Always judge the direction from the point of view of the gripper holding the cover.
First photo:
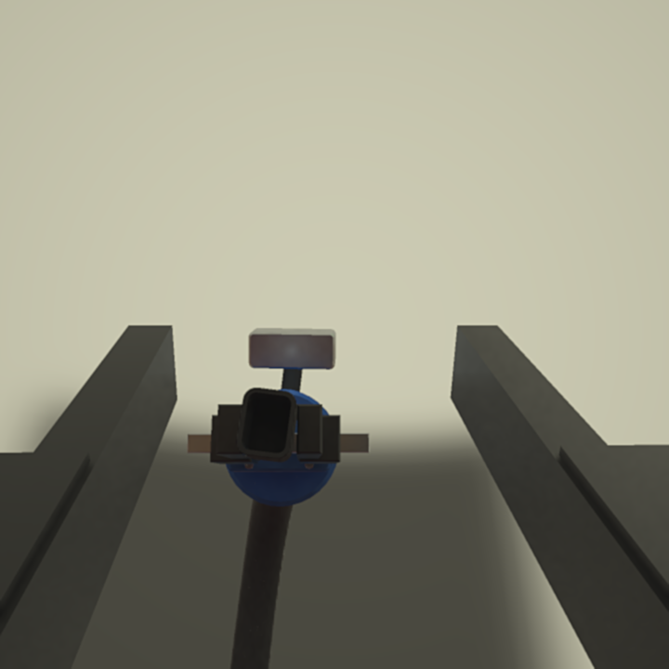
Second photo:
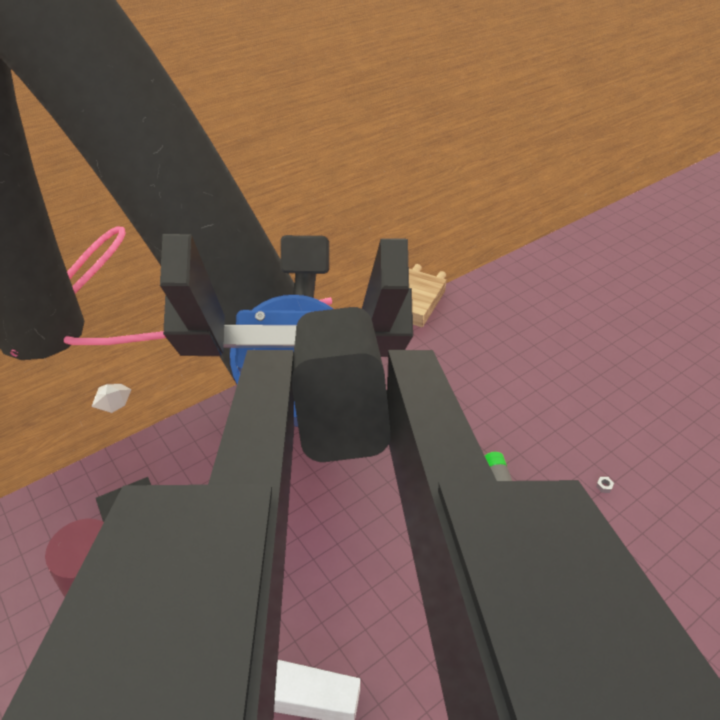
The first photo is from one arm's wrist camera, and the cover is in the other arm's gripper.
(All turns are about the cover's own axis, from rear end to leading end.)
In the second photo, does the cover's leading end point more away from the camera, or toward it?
Away
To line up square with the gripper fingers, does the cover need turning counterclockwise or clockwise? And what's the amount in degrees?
Clockwise, 7 degrees
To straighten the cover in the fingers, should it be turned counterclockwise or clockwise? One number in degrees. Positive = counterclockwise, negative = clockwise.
-7
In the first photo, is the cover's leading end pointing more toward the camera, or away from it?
Toward
